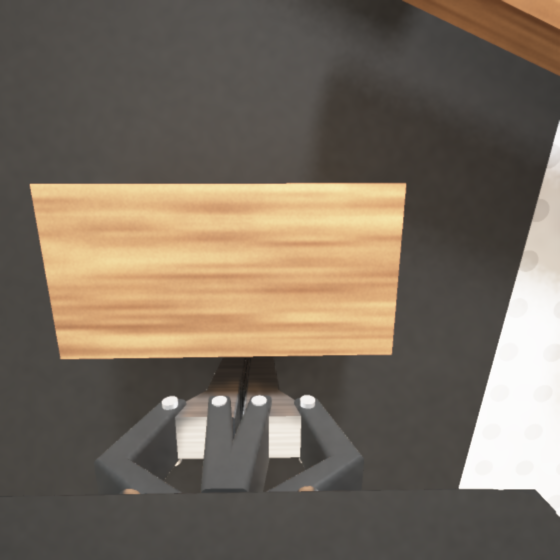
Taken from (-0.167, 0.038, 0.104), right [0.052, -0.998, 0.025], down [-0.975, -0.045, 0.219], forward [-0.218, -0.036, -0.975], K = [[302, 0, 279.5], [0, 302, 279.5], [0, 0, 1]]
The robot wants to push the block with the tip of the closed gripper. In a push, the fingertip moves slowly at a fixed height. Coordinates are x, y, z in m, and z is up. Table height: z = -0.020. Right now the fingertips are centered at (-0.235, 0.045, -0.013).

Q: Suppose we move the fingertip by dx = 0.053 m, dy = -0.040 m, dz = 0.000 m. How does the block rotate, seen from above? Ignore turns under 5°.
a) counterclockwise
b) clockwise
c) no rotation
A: a

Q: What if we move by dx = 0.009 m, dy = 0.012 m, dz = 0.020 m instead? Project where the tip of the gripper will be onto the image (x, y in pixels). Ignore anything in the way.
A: (211, 377)

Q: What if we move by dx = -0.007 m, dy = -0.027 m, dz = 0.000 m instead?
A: (310, 389)
